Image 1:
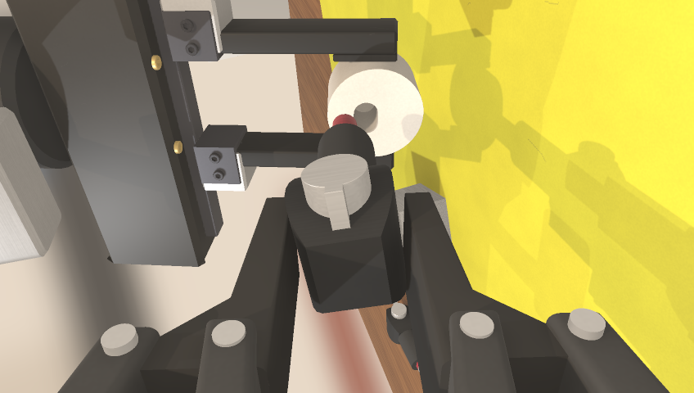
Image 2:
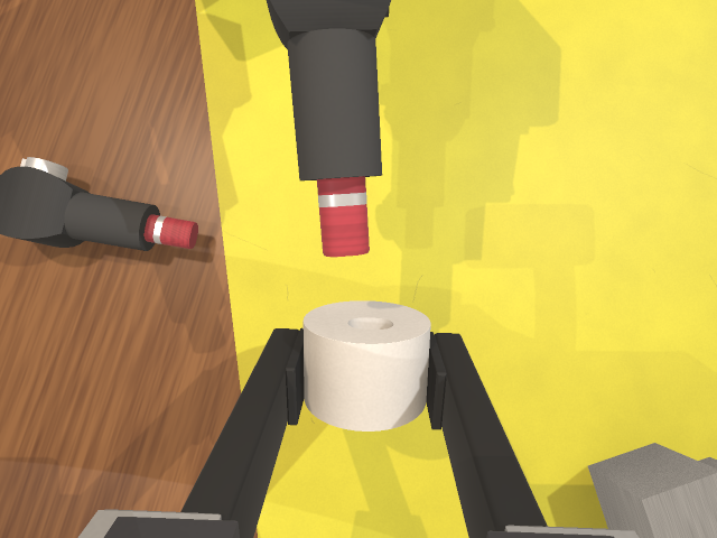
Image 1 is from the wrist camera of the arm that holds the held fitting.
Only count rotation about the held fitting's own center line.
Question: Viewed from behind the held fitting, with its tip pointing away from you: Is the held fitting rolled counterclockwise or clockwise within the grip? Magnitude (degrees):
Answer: counterclockwise, 8°
